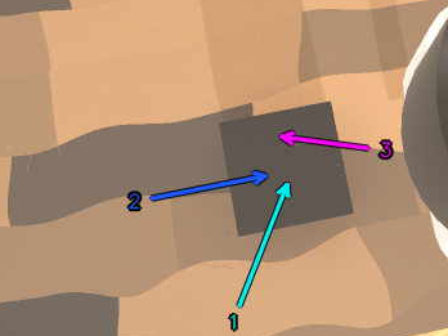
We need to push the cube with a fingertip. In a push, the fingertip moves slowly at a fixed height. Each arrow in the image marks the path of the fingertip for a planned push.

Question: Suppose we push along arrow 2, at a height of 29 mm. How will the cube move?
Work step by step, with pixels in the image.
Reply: The push goes from (152, 198) to (265, 175).
In the image, it goes mostly right.
The center of mass is at (289, 172).
The push's line passes through the center of mass.
Pushing right, through the center of mass, slides it with almost no turn.
Answer: It slides along with almost no turn.
